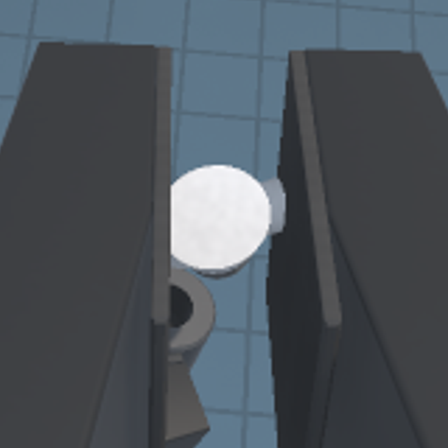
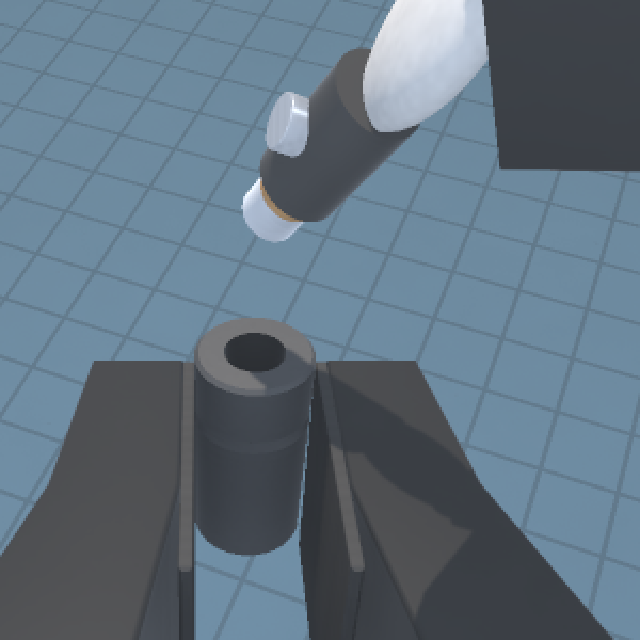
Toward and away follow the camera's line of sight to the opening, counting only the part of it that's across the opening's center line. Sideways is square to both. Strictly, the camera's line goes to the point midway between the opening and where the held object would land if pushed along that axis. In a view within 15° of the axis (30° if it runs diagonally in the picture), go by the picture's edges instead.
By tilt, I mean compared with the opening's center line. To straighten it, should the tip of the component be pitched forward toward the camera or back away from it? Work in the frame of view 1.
The tip should be pitched forward toward the camera.

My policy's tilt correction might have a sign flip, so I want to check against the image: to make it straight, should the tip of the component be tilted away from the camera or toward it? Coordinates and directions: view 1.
The tip should be tilted toward the camera.

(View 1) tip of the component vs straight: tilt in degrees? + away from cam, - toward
+35°

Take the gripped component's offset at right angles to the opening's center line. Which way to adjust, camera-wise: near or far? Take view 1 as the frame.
Near.

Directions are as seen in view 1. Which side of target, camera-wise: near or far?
Far.

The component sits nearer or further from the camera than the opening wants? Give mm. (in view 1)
Further, 1 mm.

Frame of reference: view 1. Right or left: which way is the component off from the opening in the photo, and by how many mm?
Right, 2 mm
